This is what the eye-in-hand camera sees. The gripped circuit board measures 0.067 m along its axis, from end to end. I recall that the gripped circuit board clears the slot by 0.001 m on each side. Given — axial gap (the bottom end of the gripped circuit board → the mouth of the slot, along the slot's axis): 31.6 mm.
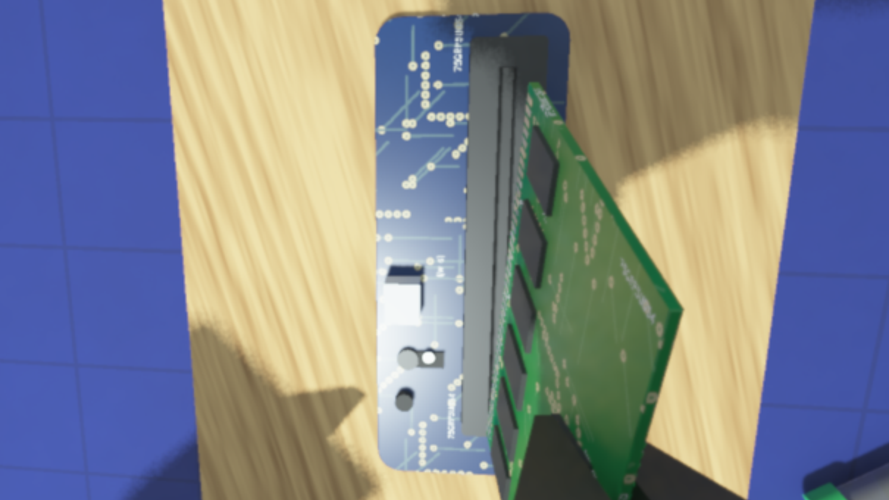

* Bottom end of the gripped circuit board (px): [508, 283]
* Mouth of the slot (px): [501, 250]
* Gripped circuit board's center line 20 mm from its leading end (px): [528, 344]
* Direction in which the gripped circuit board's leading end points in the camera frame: [0.01, -0.54, 0.84]
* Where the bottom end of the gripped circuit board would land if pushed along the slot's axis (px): [496, 246]
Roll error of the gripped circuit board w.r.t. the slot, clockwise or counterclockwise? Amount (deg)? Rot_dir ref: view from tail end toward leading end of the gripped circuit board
1.3° clockwise
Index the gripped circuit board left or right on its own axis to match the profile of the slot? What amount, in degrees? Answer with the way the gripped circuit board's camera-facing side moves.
1.3° left
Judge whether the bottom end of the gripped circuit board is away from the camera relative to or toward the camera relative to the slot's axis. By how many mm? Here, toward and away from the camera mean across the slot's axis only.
2 mm toward
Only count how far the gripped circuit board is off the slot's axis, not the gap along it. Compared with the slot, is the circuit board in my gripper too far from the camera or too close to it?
It's too close to the camera.
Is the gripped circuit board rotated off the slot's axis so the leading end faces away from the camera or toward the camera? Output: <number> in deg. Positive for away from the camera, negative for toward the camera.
-18.9
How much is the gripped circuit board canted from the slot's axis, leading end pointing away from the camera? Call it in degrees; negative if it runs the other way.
-18.9
